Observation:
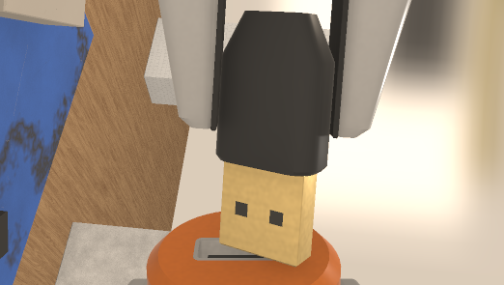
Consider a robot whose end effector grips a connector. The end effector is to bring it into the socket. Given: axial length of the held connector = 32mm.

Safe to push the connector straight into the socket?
No. Swing the connector's back end 3.5° left and 8.5° towards the camera, pivoting on its leading end. Roll it 32.0° counterclockwise, as seen from its back end. Move the connector 2.9 mm left and 1.4 mm away from the camera. Then slide it straight in.

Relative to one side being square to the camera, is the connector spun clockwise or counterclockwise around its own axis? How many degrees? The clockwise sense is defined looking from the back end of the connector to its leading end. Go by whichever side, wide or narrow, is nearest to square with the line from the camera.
clockwise, 28.1°

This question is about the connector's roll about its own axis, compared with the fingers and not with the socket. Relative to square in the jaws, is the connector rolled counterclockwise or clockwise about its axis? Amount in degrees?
clockwise, 32.0°

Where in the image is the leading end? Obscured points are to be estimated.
[264, 250]

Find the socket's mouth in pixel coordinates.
[242, 248]

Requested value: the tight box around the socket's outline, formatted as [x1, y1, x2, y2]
[197, 239, 288, 258]

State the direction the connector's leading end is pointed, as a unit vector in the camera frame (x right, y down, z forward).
[-0.06, 0.99, 0.09]

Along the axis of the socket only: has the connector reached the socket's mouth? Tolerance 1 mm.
yes

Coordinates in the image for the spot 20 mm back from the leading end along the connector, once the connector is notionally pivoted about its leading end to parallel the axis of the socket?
[265, 108]
